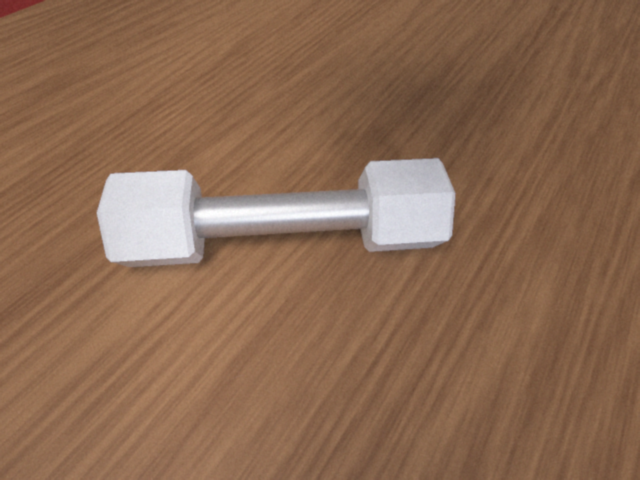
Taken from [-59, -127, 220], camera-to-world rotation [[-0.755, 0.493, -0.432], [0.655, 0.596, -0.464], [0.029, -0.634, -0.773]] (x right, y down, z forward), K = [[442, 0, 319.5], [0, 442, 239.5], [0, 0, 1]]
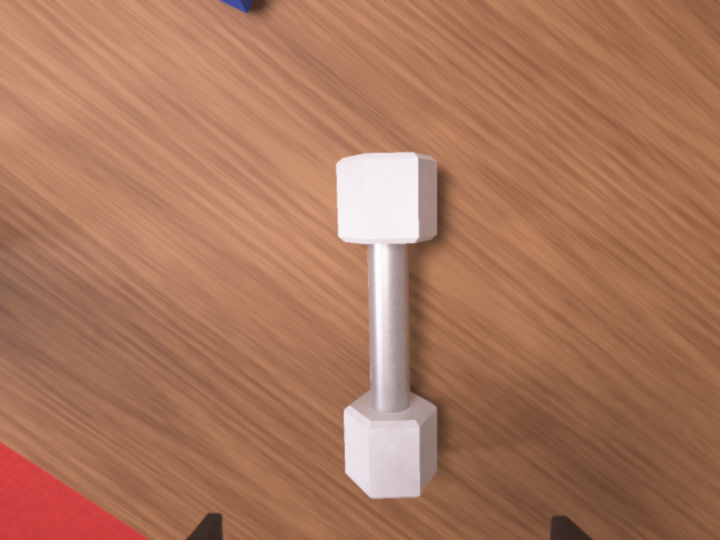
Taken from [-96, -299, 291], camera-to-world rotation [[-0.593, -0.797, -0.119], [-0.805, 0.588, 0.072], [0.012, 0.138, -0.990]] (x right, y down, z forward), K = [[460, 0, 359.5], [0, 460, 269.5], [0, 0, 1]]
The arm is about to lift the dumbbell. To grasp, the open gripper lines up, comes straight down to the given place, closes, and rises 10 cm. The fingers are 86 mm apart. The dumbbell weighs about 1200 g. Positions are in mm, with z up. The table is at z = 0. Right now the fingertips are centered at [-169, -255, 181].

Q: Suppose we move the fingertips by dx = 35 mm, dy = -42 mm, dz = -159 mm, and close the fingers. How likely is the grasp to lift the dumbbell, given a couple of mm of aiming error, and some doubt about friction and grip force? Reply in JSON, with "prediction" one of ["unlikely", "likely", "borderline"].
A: {"prediction": "borderline"}
